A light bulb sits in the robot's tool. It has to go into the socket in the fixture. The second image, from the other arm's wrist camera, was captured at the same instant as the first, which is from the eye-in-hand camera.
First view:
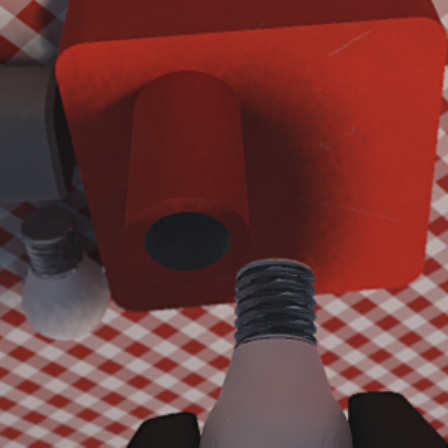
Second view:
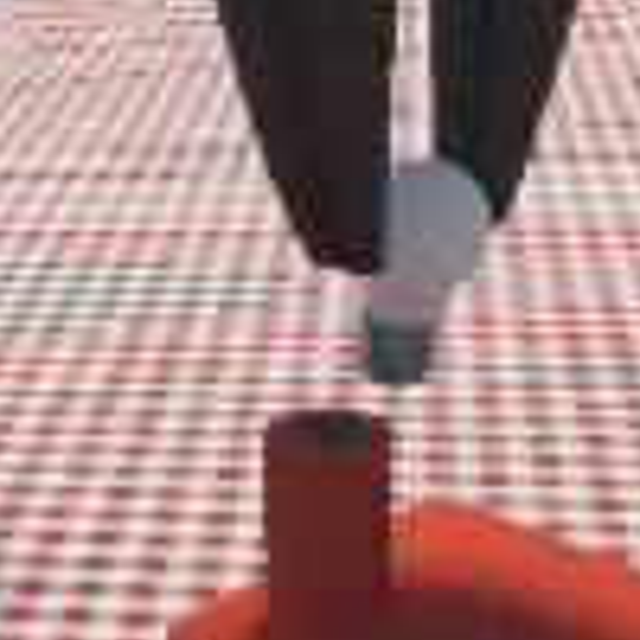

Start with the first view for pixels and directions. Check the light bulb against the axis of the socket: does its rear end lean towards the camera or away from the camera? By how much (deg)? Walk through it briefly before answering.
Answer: If it were straight, the light bulb would be seen about 50° from end-on
It's seen about 66° from end-on
Its rear end leans 66 - 50 = 16° away from the camera, so its leading end points towards the camera
So: Away, 16 degrees
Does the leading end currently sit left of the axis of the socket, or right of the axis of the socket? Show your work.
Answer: Leading end at [275, 273], socket at [187, 242]
Gap along the axis ≈ 6.7 mm
Pushed straight in, it lands at [271, 239]
Its miss has a component of 83.9 px right
Scale that way ≈ 6.52 px/mm
Offset = 83.9 / 6.52 = 12.9 mm
So: Right
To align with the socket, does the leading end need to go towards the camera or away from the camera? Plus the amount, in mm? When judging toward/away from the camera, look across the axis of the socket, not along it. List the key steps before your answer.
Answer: The first view: leading end at [275, 273], socket at [187, 242]
The second view: leading end at [390, 367], socket at [327, 430]
Let g be the gap along the axis, d the offset away from the first view's camera, and s the offset to the right in the first view
s ≈ 12.9 mm
In the first view it looks 4.9 mm out along the axis: 0.74 g + 0.67 d - 0.04 s = 4.9
In the second view it looks 9.5 mm out along the axis: 0.92 g - 0.27 d + 0.28 s = 9.5
Solving: g = 6.6 mm, d = 0.8 mm
So: Towards, 0.8 mm
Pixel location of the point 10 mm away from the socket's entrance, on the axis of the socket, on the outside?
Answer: [187, 294]
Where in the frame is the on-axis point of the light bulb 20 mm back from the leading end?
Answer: [276, 412]
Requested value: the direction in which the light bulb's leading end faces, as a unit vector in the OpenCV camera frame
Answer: [-0.02, -0.80, 0.60]
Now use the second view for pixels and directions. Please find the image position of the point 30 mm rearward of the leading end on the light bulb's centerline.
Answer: [425, 197]
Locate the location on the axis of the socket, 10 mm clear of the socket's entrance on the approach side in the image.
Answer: [326, 368]
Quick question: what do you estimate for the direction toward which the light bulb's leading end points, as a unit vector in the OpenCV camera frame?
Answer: [-0.07, 0.80, 0.59]
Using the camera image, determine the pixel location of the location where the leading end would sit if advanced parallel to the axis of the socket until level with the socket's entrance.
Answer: [389, 408]
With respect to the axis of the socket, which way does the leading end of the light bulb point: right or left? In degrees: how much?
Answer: Left, 9 degrees
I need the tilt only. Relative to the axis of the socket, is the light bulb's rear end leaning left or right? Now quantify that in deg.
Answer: Right, 9 degrees
